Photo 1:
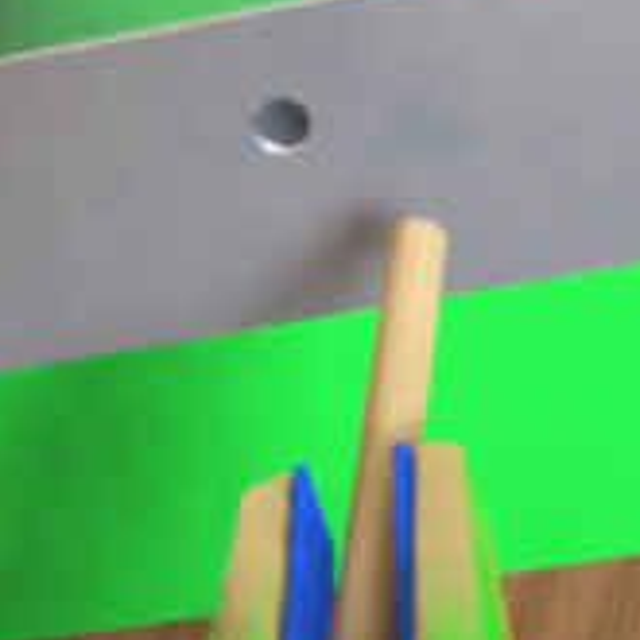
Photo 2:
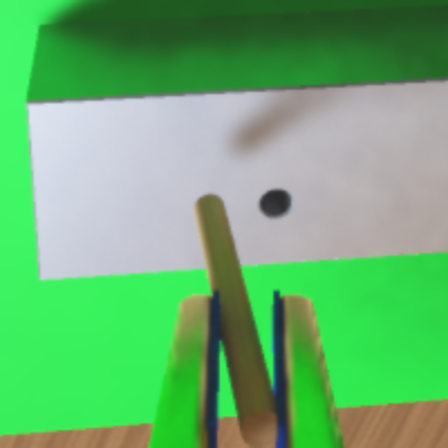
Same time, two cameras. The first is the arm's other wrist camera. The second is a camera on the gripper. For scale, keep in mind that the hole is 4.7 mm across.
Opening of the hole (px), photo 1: (282, 125)
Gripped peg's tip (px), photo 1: (418, 239)
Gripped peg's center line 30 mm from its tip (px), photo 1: (369, 595)
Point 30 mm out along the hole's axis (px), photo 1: (225, 394)
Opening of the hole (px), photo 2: (276, 203)
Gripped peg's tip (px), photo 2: (209, 208)
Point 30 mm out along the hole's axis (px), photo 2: (305, 369)
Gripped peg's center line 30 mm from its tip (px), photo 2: (245, 361)
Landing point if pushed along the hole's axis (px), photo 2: (205, 168)
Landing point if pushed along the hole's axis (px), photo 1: (424, 171)

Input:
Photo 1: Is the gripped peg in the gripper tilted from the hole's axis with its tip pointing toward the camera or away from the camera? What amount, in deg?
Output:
Toward, 8 degrees

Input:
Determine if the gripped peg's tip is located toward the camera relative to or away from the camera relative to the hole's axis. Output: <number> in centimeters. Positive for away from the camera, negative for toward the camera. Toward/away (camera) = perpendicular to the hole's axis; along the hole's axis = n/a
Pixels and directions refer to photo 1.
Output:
0.2

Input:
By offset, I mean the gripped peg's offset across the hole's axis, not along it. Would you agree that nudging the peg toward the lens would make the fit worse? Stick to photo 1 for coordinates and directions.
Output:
No

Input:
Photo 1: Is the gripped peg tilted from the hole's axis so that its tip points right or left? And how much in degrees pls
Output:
Right, 2 degrees

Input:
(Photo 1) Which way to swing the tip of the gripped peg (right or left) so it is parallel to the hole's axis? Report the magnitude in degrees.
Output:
Left, 2 degrees

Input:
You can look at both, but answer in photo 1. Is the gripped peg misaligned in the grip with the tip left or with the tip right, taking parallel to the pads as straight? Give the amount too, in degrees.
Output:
Right, 10 degrees

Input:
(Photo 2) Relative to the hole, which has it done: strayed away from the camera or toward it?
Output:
toward

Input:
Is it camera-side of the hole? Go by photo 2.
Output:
Yes.
